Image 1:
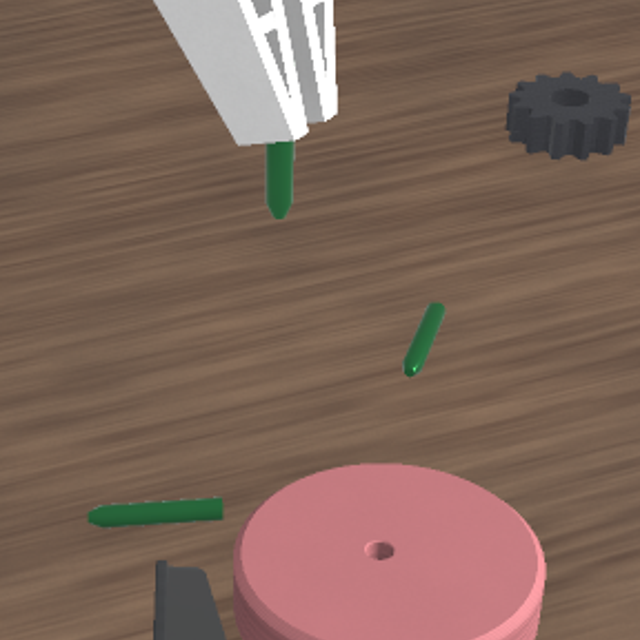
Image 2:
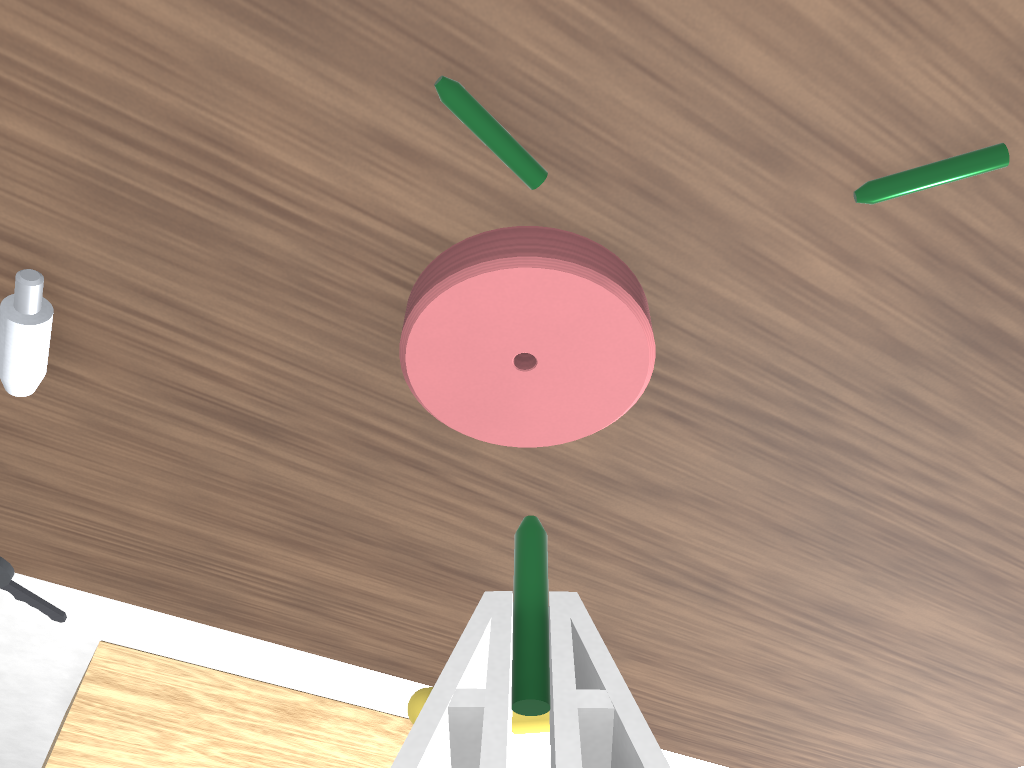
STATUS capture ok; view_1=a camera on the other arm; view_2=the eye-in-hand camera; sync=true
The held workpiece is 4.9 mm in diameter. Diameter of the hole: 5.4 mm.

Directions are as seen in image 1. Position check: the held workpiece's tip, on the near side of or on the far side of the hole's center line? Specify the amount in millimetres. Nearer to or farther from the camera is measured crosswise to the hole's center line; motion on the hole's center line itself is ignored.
Far side, 15 mm
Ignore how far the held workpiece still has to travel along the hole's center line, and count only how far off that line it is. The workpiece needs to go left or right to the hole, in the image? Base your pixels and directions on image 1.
Right
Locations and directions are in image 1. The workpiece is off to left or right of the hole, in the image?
Left
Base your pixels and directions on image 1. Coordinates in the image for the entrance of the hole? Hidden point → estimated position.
x=379, y=550
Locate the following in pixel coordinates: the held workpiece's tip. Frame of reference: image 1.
x=279, y=216
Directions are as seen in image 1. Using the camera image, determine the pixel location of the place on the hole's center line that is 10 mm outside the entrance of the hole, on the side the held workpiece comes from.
x=382, y=509
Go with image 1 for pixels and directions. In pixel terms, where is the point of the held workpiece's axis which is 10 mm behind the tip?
x=279, y=164
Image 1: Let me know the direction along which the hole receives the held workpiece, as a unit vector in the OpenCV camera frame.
[0.03, 0.75, 0.66]
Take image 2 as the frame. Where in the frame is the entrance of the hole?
x=524, y=362
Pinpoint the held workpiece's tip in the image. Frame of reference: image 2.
x=530, y=520
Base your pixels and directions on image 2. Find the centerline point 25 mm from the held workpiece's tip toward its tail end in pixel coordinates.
x=530, y=680
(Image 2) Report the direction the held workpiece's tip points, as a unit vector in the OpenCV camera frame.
[0.01, -0.69, 0.72]
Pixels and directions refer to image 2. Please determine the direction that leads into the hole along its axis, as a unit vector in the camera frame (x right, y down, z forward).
[0.01, -0.69, 0.72]
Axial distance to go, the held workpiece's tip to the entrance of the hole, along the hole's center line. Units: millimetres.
64 mm
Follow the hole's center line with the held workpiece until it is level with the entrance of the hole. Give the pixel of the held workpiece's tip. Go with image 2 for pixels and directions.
x=531, y=271
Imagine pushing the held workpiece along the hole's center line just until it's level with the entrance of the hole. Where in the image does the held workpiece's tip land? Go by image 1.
x=276, y=497
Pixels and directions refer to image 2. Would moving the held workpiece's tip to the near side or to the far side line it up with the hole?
Far side
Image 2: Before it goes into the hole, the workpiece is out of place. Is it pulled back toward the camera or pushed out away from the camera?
Pulled back
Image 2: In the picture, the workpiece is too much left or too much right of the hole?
Too much right
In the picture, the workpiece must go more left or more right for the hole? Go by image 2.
More left
